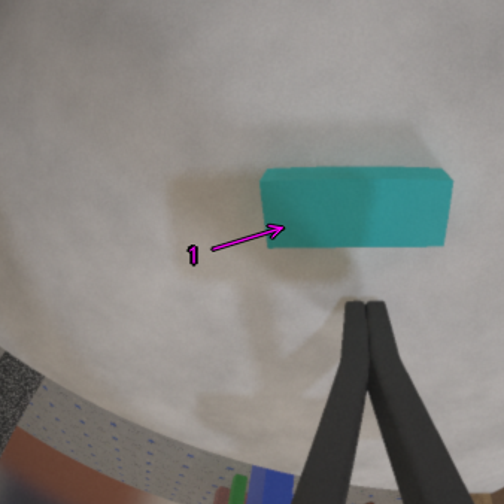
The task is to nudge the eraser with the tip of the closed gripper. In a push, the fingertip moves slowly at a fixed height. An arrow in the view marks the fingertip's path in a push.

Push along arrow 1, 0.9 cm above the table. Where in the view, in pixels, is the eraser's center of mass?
(356, 206)

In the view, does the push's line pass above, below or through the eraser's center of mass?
Through it

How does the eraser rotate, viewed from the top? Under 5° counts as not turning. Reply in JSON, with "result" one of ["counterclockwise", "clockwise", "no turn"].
{"result": "no turn"}
